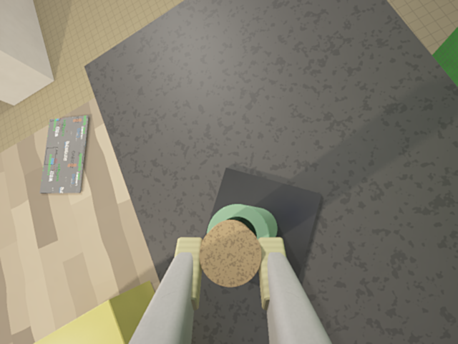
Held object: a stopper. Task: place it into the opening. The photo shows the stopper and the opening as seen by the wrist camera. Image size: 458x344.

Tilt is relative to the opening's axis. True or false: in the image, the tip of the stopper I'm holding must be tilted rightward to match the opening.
True
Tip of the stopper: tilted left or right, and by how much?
Left by 14°
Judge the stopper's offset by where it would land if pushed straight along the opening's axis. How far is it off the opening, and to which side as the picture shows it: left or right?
3.1 mm to the left
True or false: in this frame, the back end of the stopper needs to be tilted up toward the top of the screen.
True
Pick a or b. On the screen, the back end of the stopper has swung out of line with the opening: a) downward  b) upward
a
